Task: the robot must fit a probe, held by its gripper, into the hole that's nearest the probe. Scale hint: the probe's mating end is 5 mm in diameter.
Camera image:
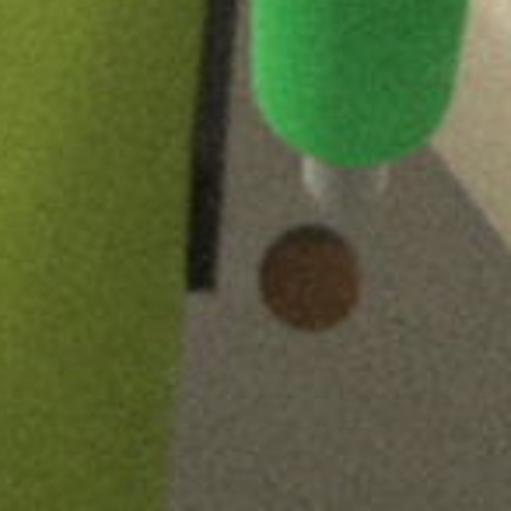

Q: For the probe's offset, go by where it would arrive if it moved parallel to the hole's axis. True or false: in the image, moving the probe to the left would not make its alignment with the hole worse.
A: True
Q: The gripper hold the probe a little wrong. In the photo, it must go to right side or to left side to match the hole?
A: Left side
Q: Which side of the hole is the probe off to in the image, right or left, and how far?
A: Right, 1.6 mm
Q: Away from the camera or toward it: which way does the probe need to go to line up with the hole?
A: away
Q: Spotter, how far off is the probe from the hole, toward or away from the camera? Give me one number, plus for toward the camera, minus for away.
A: +3.9 mm
